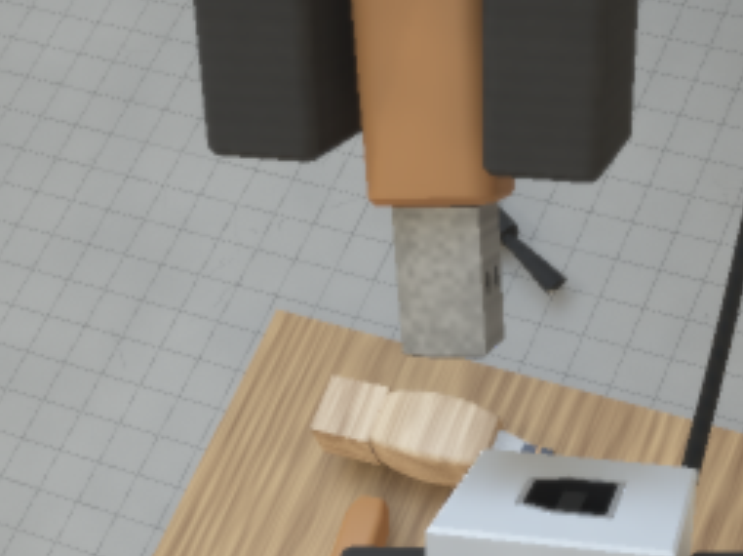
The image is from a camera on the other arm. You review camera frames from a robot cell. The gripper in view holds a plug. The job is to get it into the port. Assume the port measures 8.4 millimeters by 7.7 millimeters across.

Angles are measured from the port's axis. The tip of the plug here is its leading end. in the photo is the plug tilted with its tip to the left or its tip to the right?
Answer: right
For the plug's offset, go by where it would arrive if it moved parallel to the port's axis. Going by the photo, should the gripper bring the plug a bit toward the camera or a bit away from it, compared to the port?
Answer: A bit away from the camera, 1.1 mm.
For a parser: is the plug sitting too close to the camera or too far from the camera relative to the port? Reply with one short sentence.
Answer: It is too close to the camera.
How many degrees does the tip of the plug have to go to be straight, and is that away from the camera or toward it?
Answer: 5°, away from the camera
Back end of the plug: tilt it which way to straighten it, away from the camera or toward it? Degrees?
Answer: Toward the camera, 5°
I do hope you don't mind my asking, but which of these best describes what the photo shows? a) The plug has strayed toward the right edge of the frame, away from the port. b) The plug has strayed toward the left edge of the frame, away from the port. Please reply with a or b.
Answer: b
